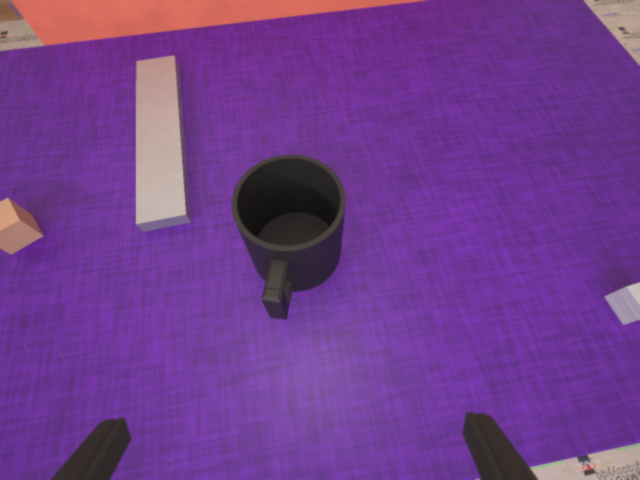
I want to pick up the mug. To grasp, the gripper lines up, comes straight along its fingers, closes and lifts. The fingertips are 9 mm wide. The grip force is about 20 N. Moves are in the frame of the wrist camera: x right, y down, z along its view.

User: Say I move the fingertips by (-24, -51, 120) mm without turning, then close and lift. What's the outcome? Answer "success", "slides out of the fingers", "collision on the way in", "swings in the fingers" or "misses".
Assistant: success

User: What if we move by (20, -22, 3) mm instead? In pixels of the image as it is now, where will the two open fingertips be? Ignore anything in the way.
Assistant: (195, 354) and (522, 349)

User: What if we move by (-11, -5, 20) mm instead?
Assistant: (126, 385) and (410, 380)
